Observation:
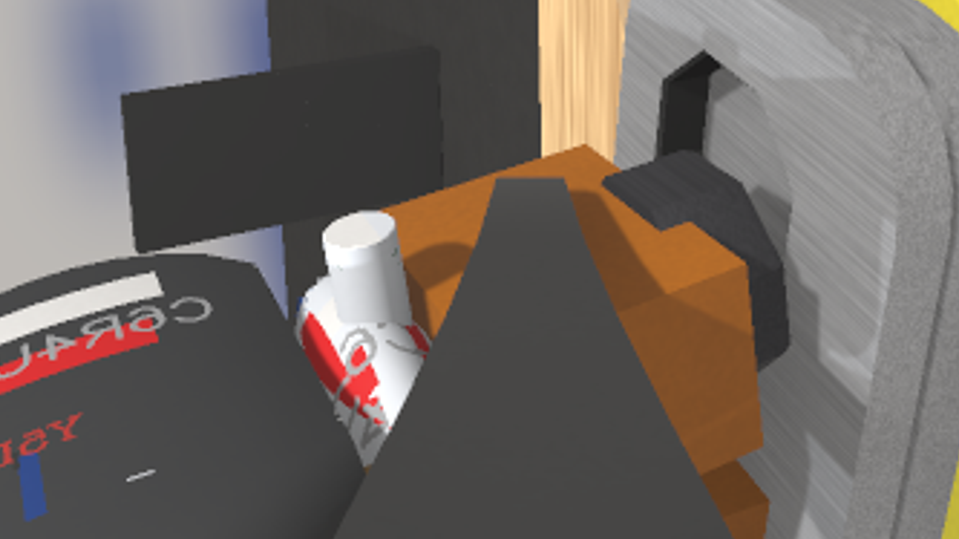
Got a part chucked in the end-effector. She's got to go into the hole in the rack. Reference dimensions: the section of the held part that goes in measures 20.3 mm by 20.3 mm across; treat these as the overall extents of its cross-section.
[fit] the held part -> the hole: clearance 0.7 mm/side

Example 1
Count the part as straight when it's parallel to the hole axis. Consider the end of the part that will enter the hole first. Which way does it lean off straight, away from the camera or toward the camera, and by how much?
Toward the camera, 4°
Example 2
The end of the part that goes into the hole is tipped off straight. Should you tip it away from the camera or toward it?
away
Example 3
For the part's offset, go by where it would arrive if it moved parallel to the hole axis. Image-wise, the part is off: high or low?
Low
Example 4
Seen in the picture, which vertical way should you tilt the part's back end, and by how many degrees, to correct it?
Up, 6°
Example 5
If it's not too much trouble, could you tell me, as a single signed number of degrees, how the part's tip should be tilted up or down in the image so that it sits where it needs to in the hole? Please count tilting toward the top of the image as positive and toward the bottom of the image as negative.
-6°
